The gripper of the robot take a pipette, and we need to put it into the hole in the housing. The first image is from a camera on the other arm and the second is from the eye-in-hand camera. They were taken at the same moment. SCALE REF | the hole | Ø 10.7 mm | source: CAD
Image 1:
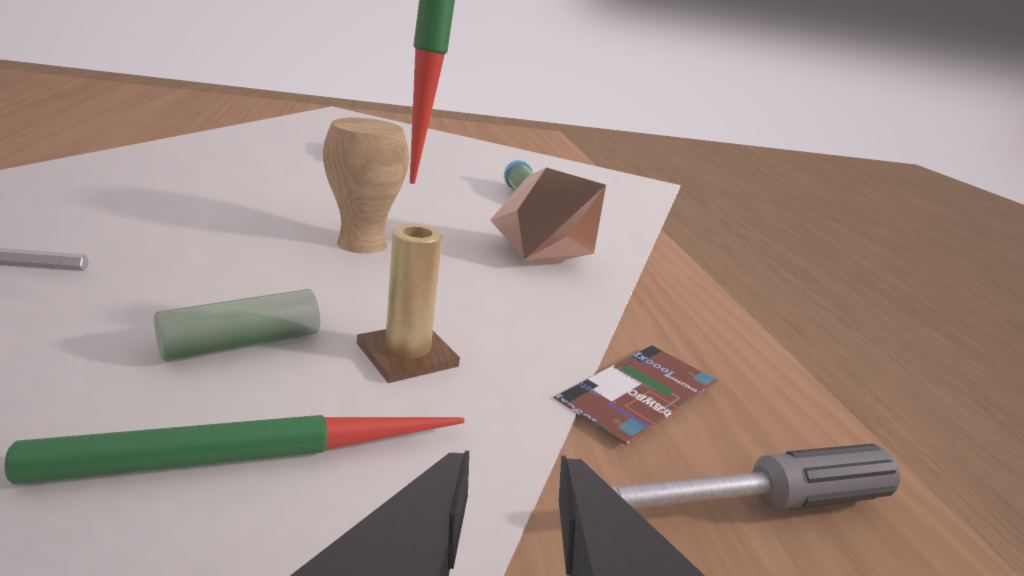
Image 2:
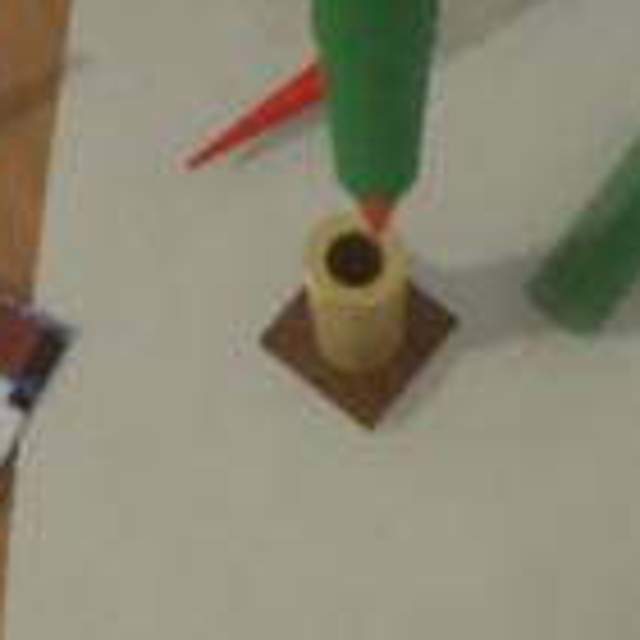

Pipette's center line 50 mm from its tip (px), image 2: (376, 153)
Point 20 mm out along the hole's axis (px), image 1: (422, 178)
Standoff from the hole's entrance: 17.3 mm
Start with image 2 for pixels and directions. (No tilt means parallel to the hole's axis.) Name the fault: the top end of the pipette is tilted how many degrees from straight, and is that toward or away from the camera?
8 degrees toward the camera
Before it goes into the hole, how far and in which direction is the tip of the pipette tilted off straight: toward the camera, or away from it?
8° away from the camera
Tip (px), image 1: (412, 183)
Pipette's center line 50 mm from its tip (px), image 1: (432, 32)
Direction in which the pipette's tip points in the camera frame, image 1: [-0.18, 0.93, 0.30]
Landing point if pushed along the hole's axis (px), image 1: (408, 229)
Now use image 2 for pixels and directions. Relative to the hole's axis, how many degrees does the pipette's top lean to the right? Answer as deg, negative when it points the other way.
0
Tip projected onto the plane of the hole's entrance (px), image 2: (377, 261)
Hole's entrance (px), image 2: (355, 259)
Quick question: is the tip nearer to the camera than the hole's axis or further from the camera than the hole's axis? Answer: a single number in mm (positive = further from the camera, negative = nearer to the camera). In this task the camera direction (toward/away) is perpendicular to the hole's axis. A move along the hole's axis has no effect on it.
-0.5
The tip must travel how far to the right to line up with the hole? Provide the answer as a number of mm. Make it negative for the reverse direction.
-3.8
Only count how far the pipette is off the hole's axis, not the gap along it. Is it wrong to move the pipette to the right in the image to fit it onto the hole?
Yes
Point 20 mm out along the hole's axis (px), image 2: (353, 221)
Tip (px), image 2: (377, 229)
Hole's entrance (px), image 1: (417, 232)
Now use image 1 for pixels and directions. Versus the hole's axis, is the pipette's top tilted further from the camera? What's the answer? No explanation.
Yes
